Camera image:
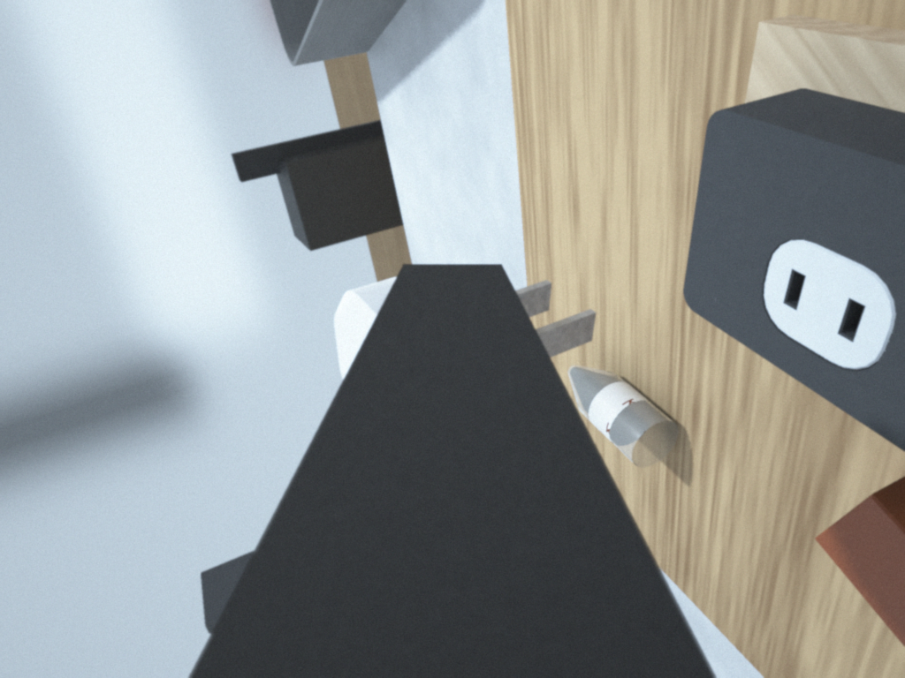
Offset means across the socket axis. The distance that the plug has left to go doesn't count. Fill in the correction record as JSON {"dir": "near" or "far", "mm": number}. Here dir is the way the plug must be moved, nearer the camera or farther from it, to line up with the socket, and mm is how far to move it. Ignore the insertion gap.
{"dir": "near", "mm": 13}
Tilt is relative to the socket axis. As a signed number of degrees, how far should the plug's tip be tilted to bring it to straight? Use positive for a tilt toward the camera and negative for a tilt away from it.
+8°
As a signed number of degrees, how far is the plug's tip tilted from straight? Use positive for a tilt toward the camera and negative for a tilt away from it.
-8°
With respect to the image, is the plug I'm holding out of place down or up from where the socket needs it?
up
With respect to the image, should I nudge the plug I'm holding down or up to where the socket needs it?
down
